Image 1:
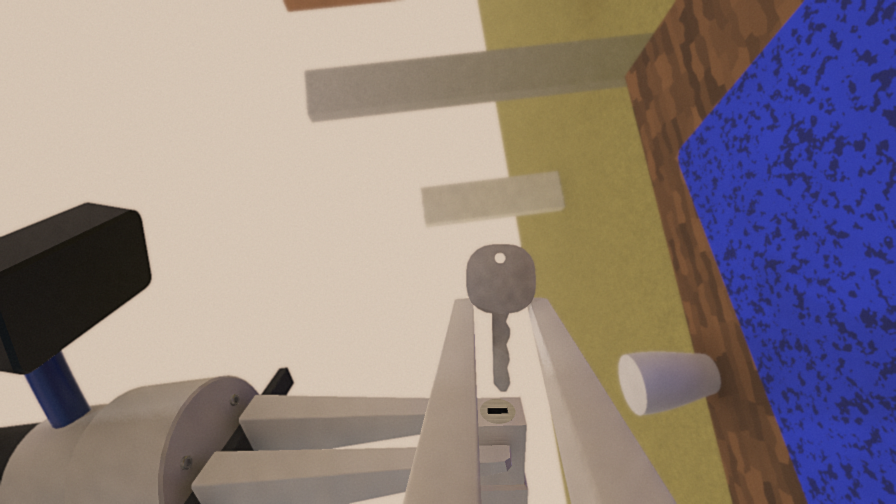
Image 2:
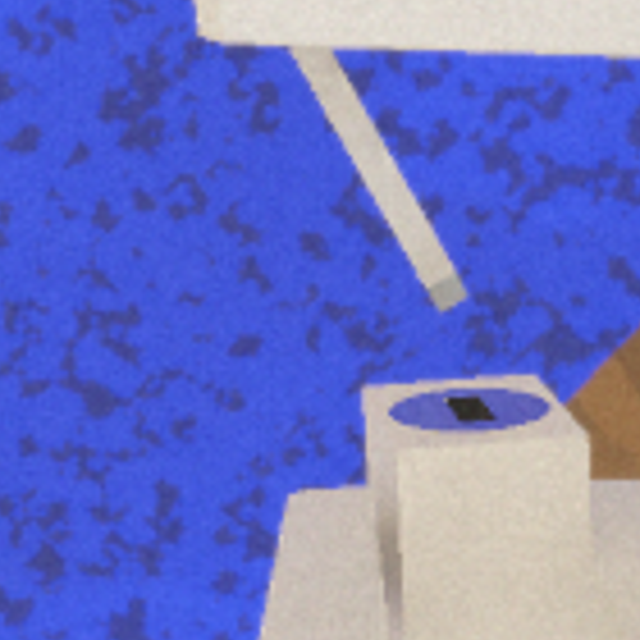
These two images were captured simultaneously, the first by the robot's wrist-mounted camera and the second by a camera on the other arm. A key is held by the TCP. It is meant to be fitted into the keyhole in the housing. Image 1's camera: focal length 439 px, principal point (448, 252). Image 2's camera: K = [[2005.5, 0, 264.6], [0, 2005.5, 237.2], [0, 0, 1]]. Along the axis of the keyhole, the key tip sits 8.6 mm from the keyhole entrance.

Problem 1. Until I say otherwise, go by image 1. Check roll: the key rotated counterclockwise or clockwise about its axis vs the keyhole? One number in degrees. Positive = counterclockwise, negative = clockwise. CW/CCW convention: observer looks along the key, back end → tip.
-2
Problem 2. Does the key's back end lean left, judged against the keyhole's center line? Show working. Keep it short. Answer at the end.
Tip at (503, 391)
50 mm back along its center line: (499, 256)
If it were straight, that would be at (505, 268)
The difference has a component of 6.3 px left
At about 2.85 px/mm, that's 6.3 / 2.85 = 2.2 mm
Its back end leans asin(2.2 / 50) = 3° that way, so its tip points right
=> yes
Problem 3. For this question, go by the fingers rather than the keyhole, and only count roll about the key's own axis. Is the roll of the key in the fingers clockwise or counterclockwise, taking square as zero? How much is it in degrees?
0 degrees
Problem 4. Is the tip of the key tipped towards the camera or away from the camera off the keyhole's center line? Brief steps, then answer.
If it were straight, the key would be seen about 50° from end-on
It's seen about 77° from end-on
Its back end leans 77 - 50 = 27° away from the camera, so its tip points towards the camera
=> towards
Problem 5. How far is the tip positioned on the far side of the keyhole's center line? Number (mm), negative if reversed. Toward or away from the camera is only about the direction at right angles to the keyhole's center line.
1.0
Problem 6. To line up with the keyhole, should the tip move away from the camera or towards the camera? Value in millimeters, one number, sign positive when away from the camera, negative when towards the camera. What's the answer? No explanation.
-1.0
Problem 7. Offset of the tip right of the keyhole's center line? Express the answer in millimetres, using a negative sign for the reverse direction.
1.9
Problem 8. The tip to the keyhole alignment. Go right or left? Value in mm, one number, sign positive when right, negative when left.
-1.9
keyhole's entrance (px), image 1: (497, 411)
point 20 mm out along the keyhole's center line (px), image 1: (498, 367)
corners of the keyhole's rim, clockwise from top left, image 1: (487, 408), (507, 407), (508, 413), (487, 414)
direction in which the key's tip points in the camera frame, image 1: [0.02, 1.00, -0.07]
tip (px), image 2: (452, 302)
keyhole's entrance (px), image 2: (469, 409)
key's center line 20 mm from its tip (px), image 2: (333, 91)
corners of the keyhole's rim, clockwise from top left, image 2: (443, 399), (479, 396), (497, 420), (459, 423)
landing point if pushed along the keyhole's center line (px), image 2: (456, 403)
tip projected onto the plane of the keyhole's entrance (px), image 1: (502, 409)
